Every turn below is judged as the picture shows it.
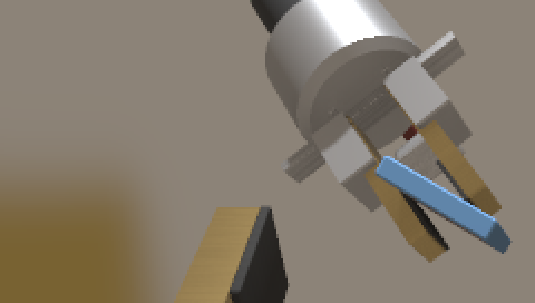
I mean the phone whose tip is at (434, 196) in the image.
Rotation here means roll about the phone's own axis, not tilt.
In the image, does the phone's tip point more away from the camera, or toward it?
Toward
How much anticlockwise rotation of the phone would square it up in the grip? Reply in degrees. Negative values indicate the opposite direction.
-22
